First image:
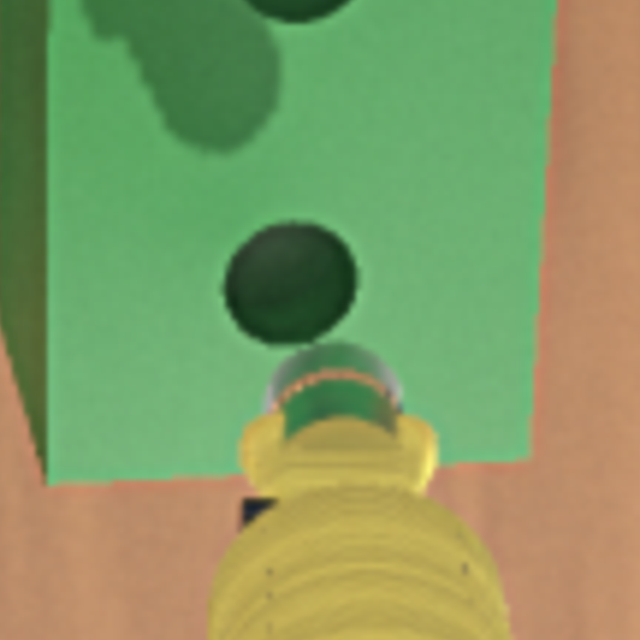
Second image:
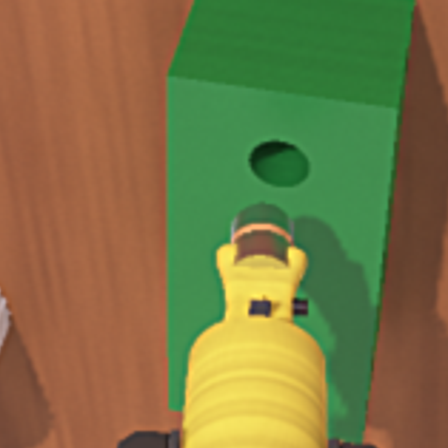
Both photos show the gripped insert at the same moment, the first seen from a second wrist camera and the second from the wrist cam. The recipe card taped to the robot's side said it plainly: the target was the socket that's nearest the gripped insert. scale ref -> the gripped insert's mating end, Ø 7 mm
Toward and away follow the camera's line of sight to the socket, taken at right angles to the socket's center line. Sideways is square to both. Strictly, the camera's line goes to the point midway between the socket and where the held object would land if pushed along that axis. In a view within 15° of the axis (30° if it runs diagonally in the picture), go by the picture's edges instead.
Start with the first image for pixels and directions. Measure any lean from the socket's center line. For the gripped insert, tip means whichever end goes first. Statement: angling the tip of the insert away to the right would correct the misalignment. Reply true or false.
false
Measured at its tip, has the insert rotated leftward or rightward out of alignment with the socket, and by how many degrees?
Rightward, 9°
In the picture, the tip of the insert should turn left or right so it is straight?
left
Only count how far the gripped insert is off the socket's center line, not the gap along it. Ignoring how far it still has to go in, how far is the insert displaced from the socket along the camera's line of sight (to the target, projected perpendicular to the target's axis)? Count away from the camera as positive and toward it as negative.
+1.2 mm
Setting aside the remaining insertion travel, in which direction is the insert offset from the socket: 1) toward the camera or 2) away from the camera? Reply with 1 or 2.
2
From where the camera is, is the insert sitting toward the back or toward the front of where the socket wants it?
back
